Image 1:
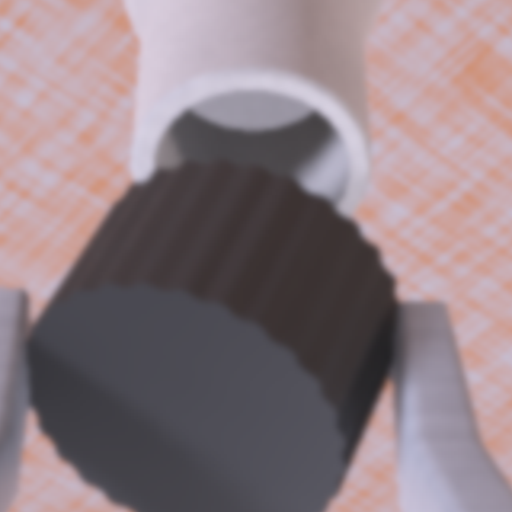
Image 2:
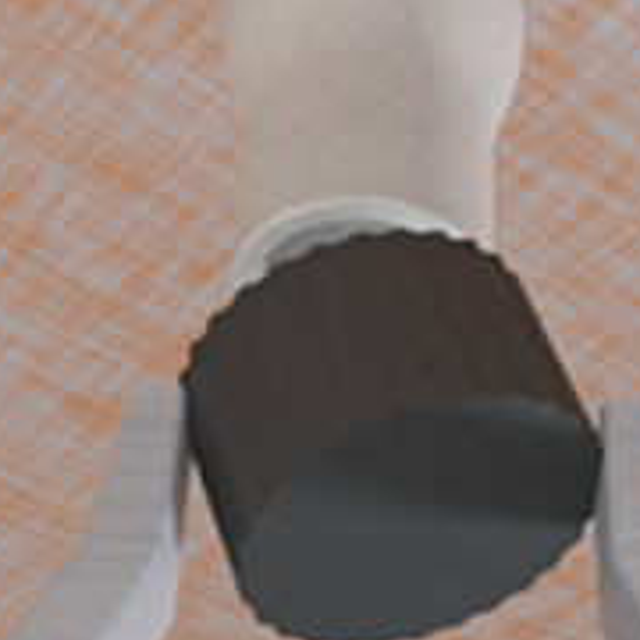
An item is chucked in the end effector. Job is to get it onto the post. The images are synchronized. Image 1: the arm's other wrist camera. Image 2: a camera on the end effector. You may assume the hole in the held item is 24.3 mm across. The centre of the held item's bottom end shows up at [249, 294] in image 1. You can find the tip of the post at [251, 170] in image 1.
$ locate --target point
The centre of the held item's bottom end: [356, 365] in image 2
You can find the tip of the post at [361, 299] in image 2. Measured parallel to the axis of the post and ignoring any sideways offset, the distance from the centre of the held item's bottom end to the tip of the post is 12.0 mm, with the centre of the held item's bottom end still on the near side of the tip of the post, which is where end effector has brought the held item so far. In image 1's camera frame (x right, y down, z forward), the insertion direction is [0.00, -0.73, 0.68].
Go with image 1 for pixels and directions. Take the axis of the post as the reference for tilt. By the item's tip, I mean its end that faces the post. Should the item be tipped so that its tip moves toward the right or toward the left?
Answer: Its tip should move toward the left.
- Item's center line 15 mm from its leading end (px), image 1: [189, 403]
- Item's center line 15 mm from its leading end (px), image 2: [416, 507]
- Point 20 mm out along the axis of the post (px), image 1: [250, 318]
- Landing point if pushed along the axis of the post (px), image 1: [250, 208]

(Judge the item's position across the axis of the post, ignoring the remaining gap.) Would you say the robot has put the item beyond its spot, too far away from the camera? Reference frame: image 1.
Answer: Yes

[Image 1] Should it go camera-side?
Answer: Yes.

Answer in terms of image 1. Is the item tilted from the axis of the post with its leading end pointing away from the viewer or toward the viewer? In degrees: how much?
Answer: Away, 2°
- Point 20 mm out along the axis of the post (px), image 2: [353, 480]
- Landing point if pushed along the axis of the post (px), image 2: [361, 259]

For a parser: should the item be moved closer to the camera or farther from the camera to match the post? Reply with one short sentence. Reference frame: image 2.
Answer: It should be moved farther from the camera.
